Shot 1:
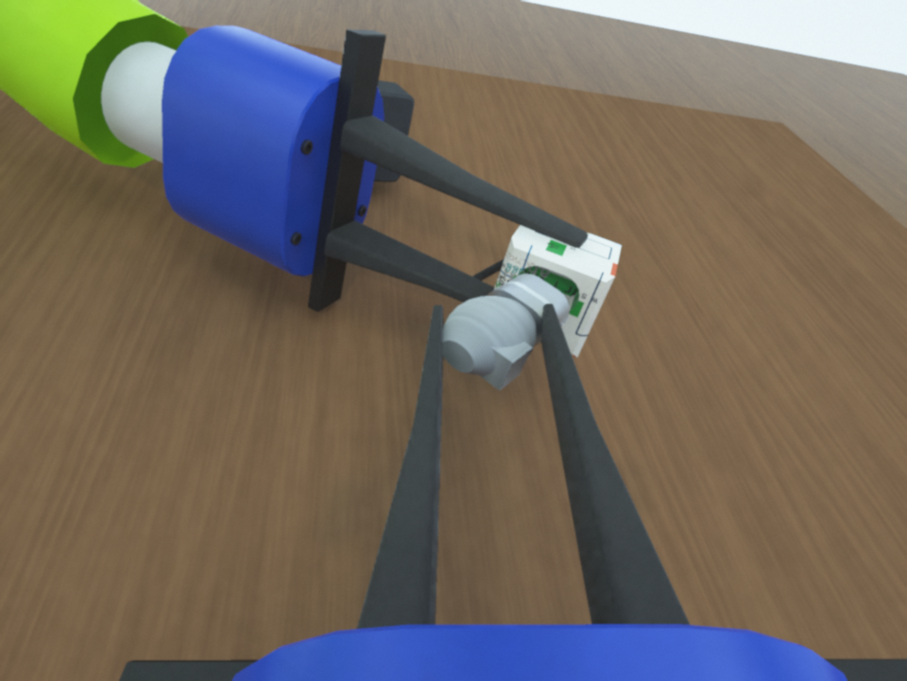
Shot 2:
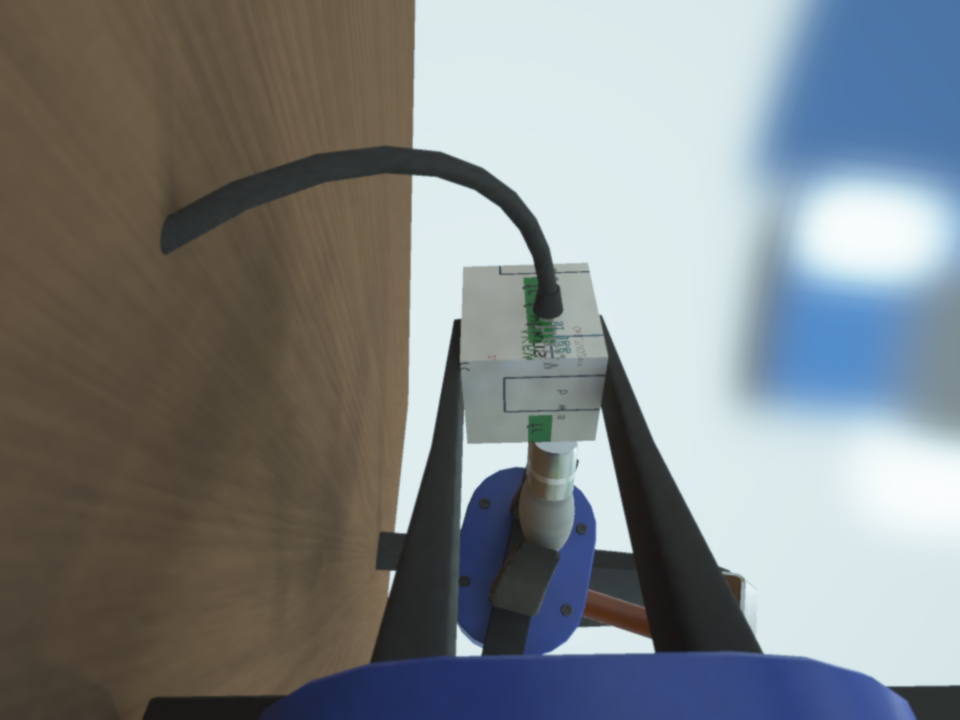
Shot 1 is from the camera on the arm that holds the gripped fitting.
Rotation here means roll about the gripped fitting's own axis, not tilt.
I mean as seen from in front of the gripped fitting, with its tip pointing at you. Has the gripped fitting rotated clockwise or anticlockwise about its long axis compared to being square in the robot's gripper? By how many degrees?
21.2° anticlockwise
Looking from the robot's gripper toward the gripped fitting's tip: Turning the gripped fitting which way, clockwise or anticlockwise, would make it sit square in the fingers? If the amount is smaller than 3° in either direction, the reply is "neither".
anticlockwise
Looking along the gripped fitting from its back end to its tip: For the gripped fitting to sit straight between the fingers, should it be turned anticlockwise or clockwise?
anticlockwise
